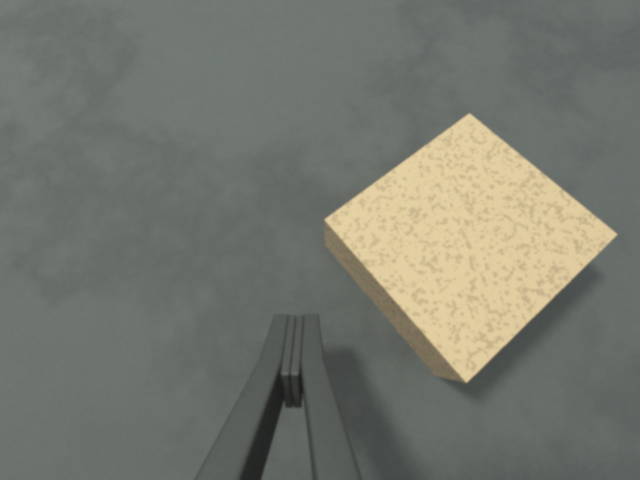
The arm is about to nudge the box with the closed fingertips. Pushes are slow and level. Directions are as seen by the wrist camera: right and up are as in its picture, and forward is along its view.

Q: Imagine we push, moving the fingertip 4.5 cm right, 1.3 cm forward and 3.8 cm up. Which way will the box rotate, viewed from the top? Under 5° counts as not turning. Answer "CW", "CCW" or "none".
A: CW

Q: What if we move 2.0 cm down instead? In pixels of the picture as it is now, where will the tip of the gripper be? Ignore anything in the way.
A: (297, 389)
